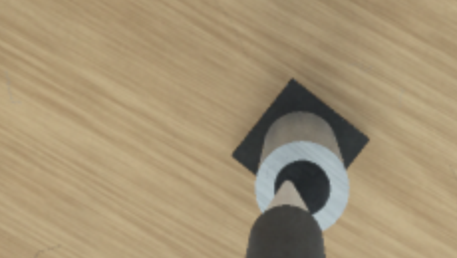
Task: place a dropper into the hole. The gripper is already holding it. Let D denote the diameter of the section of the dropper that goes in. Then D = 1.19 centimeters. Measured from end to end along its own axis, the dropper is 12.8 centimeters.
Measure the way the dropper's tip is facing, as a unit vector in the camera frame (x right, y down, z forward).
[0.01, 0.01, 1.00]
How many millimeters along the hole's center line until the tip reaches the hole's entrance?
Can't tell exactly from nearly end-on: about 0 to 15 mm. A side view would settle it.
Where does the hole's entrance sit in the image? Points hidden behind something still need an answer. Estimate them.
x=302, y=188
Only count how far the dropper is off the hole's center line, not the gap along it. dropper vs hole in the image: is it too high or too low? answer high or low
high
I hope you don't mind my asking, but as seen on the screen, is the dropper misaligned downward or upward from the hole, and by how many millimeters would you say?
Upward, 0.9 mm
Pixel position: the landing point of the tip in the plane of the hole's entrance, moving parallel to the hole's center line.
x=287, y=184
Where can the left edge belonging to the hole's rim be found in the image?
x=273, y=188
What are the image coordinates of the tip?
x=287, y=186
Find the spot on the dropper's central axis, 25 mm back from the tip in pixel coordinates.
x=287, y=208
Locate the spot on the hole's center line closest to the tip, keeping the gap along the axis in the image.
x=302, y=190
